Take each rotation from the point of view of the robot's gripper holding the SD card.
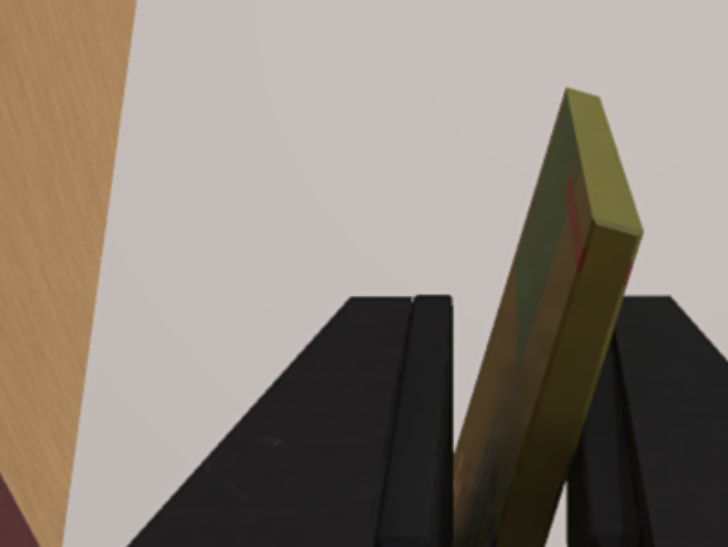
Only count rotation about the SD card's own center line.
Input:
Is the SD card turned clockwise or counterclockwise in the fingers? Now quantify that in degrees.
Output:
Clockwise, 16°
